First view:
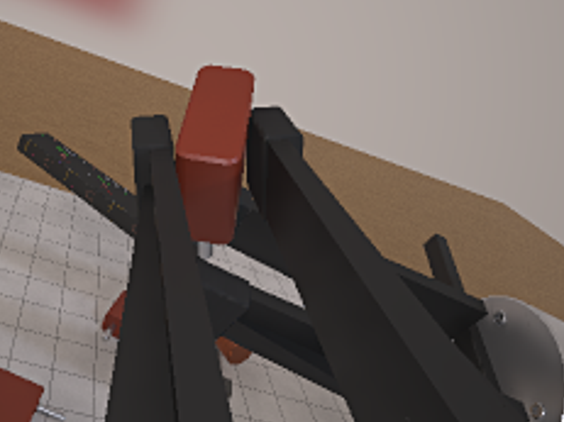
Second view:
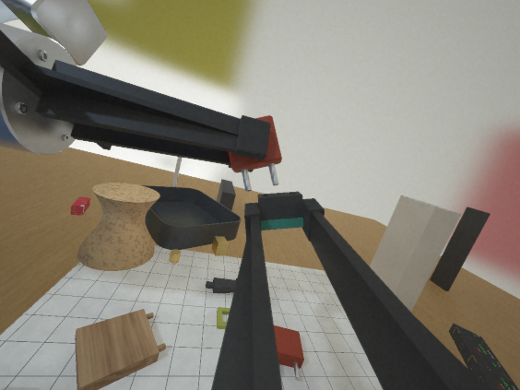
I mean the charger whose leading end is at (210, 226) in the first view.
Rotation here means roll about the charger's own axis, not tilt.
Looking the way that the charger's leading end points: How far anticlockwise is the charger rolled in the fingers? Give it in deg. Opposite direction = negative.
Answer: -18
